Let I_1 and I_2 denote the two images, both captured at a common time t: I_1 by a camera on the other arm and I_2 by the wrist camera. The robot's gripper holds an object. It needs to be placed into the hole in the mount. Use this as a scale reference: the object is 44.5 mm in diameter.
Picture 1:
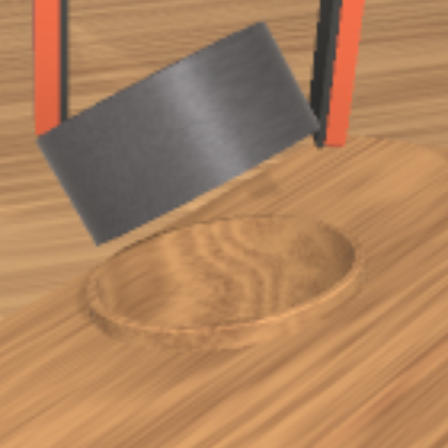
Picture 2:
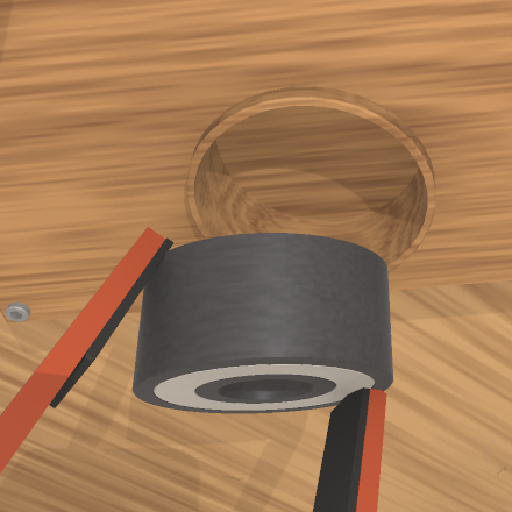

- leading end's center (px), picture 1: [209, 185]
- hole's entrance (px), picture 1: [225, 267]
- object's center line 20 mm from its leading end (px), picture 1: [151, 81]
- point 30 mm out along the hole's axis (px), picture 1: [196, 100]
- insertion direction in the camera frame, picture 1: [0.07, 0.86, 0.51]
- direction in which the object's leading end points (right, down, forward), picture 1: [0.45, 0.85, 0.27]
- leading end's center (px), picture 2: [269, 277]
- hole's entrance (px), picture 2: [311, 202]
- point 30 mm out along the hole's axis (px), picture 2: [294, 323]
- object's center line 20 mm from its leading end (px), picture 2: [266, 388]
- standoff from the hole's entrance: 11.0 mm
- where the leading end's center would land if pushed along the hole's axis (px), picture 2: [277, 236]
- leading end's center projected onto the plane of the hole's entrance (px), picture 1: [219, 243]
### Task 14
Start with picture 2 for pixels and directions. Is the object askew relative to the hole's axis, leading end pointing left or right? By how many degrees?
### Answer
left, 8°
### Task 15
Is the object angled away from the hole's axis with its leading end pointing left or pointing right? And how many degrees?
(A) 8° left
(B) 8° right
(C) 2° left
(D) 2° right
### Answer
A
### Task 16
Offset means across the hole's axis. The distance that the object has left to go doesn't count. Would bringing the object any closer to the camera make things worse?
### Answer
No
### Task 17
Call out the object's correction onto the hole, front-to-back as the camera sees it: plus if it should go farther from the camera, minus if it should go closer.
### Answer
-10.2 mm
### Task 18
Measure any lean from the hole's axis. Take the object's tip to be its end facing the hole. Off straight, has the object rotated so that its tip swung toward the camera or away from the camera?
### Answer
Toward the camera
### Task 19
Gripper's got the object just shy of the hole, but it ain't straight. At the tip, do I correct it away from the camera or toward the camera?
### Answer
Away
